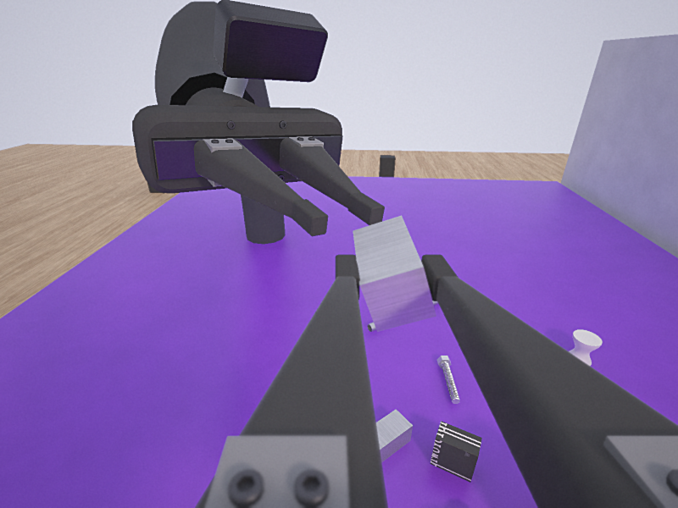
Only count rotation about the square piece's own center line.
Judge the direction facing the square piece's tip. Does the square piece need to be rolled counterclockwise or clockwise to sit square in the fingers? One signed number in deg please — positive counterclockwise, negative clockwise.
+19
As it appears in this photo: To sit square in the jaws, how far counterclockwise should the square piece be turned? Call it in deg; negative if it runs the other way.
-19
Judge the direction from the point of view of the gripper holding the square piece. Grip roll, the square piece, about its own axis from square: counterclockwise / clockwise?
Counterclockwise
